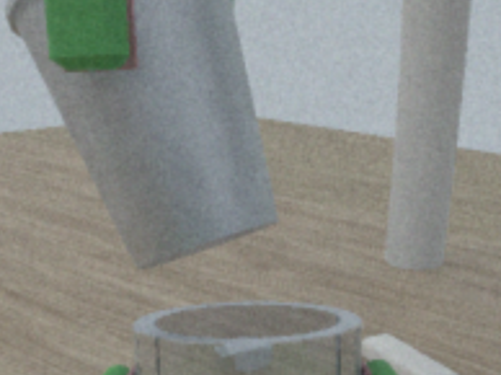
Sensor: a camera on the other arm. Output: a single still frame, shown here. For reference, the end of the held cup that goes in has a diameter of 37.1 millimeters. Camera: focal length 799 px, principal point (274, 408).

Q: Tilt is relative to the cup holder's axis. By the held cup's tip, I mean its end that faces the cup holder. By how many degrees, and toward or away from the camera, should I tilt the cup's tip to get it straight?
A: 7 degrees, away from the camera.
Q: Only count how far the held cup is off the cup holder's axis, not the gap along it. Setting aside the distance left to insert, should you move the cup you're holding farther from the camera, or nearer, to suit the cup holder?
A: Nearer
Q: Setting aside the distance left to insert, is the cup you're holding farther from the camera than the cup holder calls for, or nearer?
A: Farther
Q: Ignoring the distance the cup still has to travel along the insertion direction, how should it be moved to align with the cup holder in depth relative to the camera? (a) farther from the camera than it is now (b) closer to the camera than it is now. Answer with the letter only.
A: b
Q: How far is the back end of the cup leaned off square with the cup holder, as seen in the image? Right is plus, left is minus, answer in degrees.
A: -18°
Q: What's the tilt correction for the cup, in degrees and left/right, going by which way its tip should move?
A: 18° left
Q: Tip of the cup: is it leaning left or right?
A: Right.
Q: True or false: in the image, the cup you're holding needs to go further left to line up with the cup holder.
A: False
